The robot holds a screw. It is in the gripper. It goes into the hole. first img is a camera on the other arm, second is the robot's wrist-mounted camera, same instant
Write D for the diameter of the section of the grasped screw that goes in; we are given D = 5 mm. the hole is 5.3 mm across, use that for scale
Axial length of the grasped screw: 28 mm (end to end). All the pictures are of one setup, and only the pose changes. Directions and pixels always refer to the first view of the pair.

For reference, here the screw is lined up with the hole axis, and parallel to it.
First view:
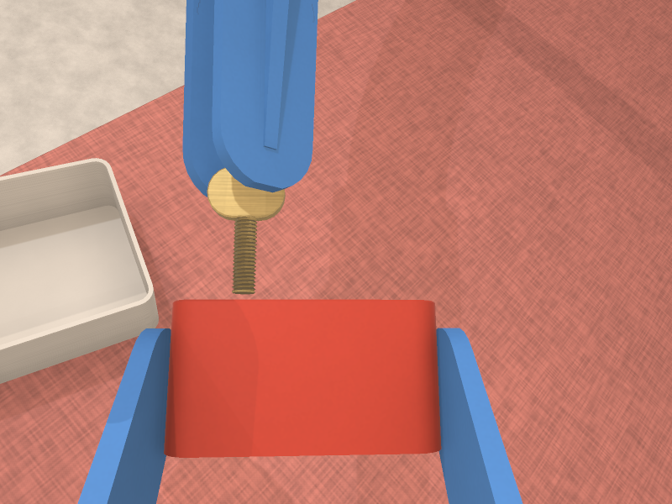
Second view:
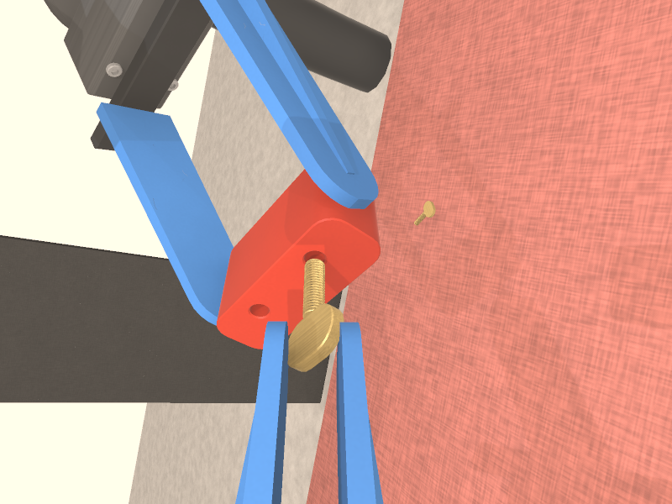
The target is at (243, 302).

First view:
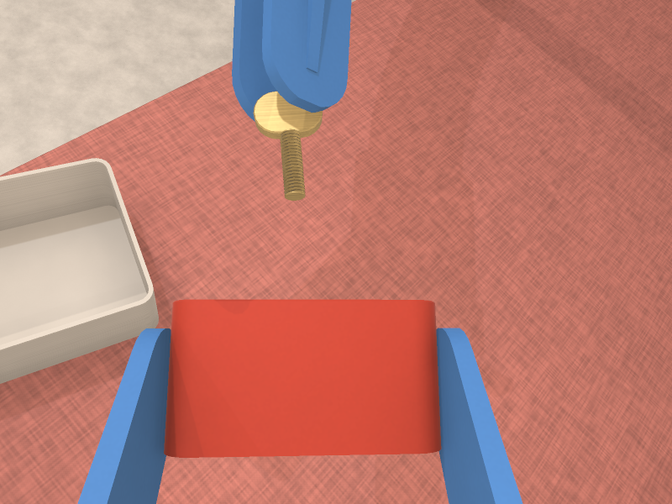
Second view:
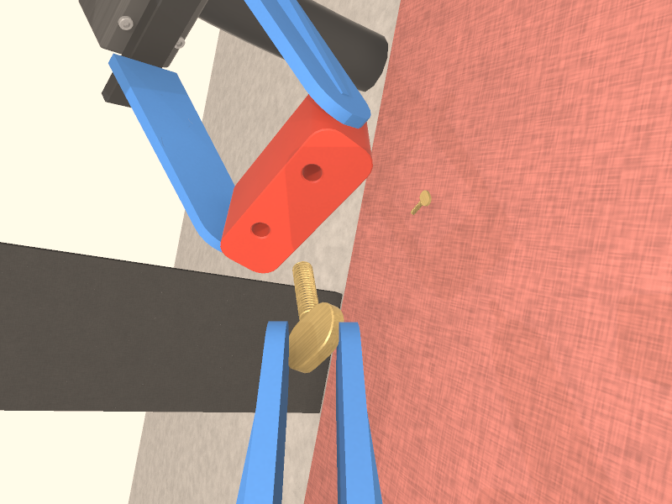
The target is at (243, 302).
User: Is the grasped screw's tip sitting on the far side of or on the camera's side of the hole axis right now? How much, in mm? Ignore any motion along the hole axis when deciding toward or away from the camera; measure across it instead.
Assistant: far side, 4.6 mm
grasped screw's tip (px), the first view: (295, 196)
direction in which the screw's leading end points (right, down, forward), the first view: [0.10, 0.95, -0.29]

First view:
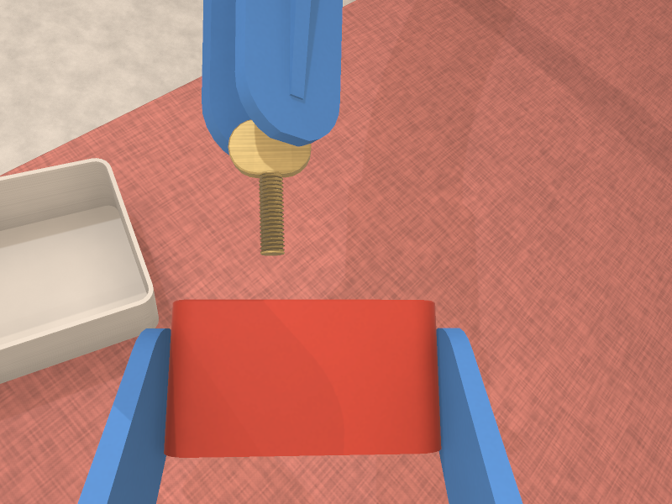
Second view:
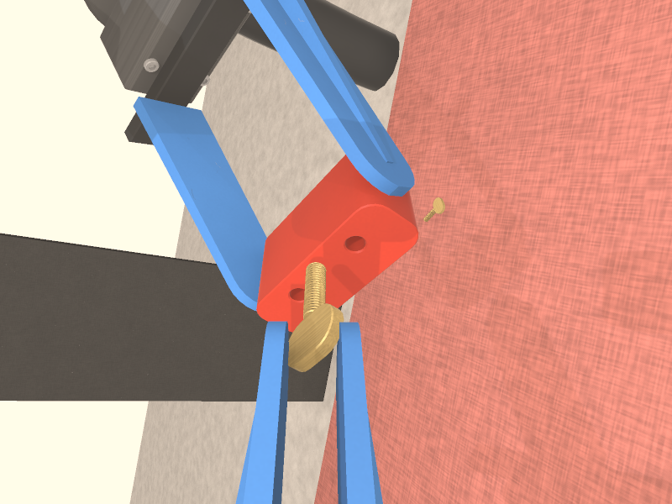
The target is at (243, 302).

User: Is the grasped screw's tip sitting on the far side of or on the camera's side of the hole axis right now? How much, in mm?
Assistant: camera's side, 8.4 mm
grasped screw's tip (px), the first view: (272, 254)
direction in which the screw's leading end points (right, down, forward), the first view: [0.04, 0.99, -0.14]

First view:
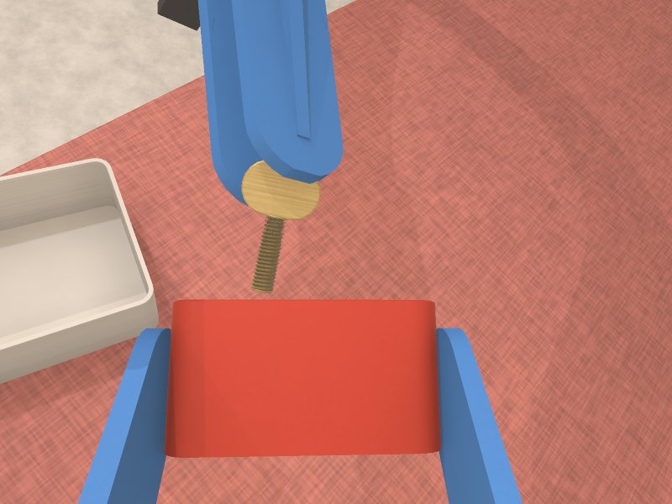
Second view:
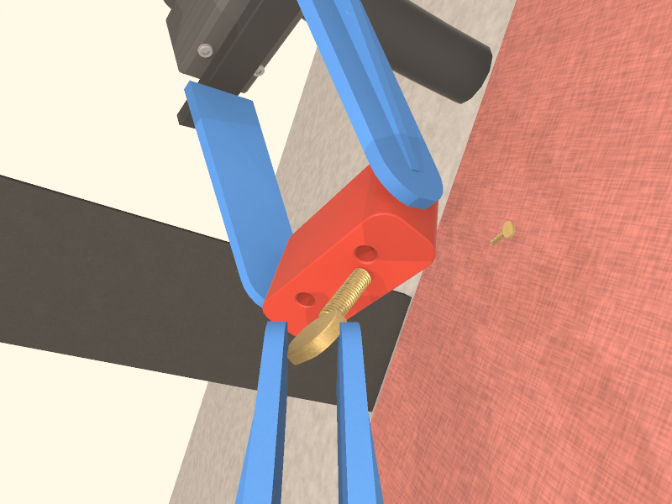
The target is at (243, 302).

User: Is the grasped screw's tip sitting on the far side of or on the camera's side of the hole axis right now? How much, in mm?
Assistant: far side, 2.2 mm
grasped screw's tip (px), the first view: (261, 290)
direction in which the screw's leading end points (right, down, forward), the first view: [-0.20, 0.98, 0.07]

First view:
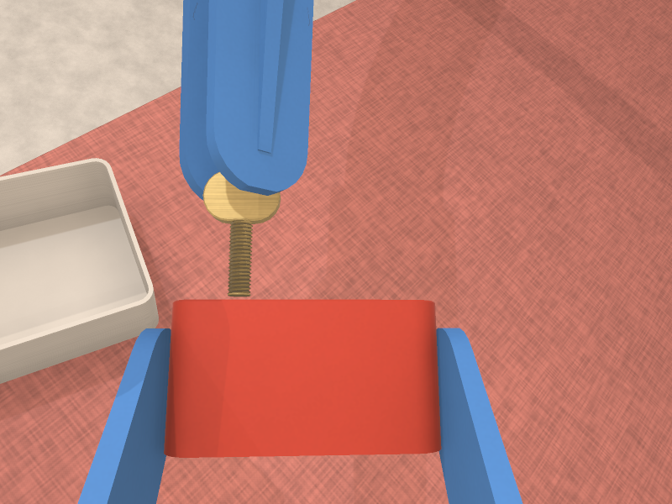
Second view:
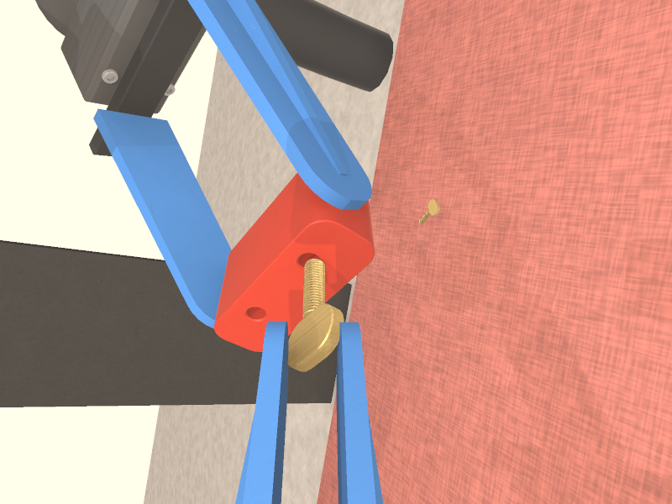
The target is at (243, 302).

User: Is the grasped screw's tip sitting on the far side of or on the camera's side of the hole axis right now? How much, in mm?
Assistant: far side, 1.1 mm
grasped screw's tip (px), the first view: (239, 295)
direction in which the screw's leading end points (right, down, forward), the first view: [0.00, 0.98, -0.19]
